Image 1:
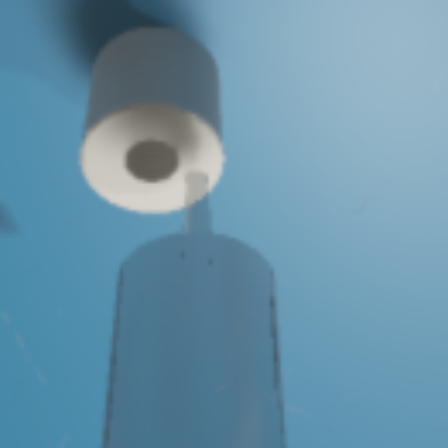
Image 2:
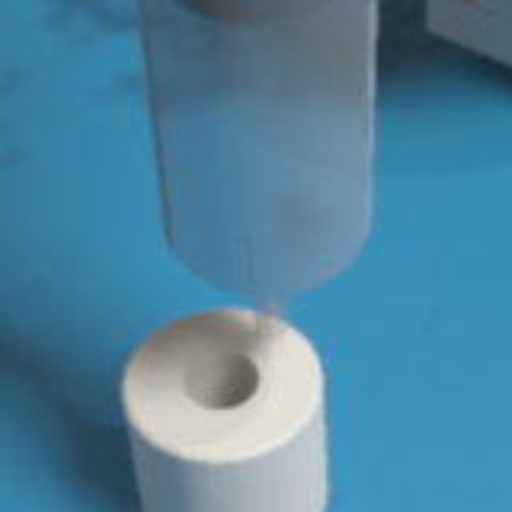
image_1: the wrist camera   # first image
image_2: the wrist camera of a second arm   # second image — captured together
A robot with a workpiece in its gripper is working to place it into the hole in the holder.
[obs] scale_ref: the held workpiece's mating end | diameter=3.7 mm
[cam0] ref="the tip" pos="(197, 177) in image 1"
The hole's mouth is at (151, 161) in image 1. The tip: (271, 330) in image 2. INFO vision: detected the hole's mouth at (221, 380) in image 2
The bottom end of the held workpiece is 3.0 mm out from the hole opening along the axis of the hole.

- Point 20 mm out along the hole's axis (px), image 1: (146, 276)
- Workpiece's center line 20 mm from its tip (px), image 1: (195, 306)
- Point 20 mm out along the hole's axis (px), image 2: (203, 236)
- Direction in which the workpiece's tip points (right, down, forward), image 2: [-0.02, 0.53, 0.85]
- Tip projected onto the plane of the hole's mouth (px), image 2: (273, 350)
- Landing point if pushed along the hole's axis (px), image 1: (197, 161)

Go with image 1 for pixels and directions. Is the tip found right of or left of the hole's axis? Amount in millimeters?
Right, 6.2 mm

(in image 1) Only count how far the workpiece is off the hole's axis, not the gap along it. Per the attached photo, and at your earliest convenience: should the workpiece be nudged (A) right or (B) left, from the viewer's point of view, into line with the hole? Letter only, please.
B

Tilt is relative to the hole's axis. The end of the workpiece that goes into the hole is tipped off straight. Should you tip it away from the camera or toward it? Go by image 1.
away

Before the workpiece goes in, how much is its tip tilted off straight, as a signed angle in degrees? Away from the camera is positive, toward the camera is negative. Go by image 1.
-4°

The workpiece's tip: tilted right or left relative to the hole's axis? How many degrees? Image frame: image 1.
Right, 1 degree

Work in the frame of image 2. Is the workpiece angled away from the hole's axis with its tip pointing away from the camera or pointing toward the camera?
Away

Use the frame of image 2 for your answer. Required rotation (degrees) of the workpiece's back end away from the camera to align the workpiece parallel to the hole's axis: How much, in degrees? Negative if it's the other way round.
4
